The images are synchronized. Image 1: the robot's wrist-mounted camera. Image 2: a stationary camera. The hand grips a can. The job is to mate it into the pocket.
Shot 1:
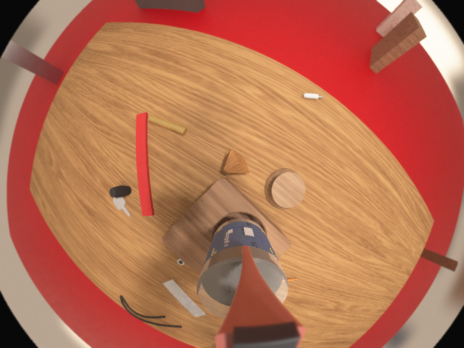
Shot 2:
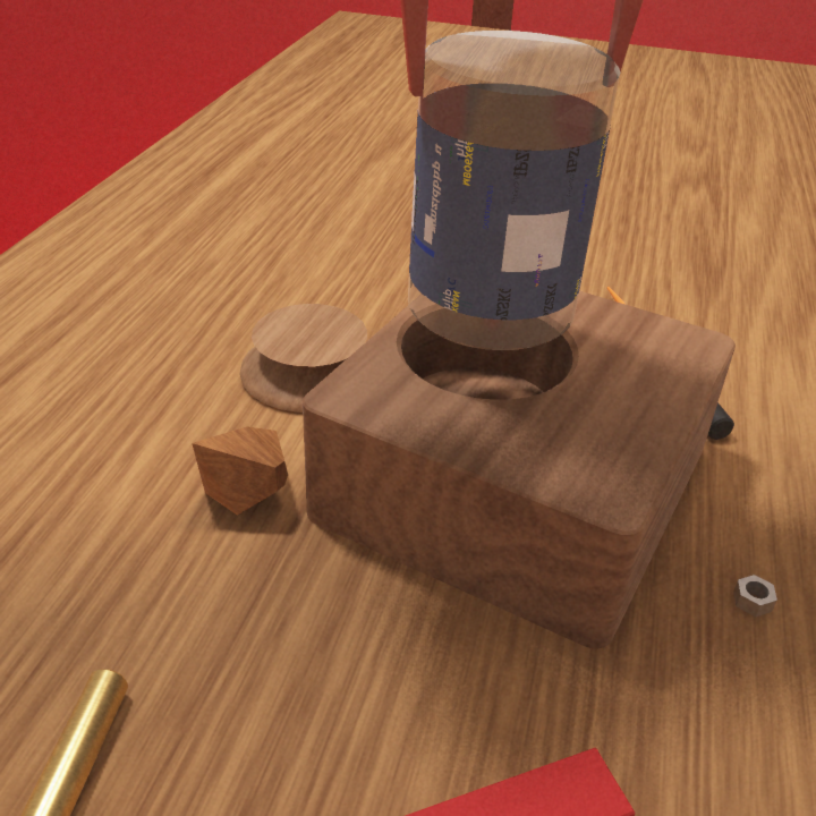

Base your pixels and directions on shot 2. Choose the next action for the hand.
It's lined up and straight, so guide it straight in.
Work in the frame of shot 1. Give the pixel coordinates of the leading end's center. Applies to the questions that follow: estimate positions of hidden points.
[239, 243]
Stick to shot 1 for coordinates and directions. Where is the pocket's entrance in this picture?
[239, 238]
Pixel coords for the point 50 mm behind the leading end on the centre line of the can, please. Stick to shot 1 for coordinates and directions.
[241, 264]
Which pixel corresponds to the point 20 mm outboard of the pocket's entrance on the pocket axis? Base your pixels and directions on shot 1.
[239, 244]
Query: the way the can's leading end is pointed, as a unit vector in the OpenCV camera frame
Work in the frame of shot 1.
[0.00, -0.01, 1.00]
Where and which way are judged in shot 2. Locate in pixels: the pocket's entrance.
[487, 344]
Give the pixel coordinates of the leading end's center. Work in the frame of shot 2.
[490, 306]
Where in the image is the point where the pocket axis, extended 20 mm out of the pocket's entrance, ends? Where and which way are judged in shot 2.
[492, 301]
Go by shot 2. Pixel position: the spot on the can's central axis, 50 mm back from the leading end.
[505, 185]
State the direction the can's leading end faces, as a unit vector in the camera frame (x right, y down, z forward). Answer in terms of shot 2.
[-0.05, 0.79, 0.61]
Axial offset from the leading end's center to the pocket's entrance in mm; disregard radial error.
17.7 mm
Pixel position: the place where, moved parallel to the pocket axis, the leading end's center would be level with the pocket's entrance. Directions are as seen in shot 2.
[486, 344]
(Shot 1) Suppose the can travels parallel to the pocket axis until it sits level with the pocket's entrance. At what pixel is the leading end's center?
[239, 237]
